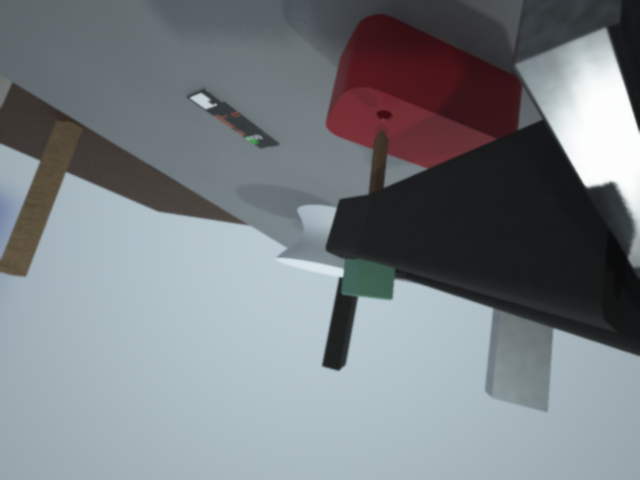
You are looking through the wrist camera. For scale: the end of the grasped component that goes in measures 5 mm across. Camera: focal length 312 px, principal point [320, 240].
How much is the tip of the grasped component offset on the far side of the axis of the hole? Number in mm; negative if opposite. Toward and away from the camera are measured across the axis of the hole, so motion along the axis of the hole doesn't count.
0.4
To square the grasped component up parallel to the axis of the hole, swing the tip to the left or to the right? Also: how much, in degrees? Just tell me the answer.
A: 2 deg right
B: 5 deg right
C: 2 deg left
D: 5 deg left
B
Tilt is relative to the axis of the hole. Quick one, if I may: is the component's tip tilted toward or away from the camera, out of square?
Toward
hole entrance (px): [384, 115]
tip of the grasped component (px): [381, 132]
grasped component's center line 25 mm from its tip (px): [375, 200]
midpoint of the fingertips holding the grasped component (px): [362, 240]
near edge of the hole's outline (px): [384, 111]
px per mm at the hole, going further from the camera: 1.7
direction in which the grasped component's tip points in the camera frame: [0.12, -0.98, 0.15]
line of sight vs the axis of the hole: 56 deg
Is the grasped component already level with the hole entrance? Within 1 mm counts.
no
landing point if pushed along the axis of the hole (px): [384, 116]
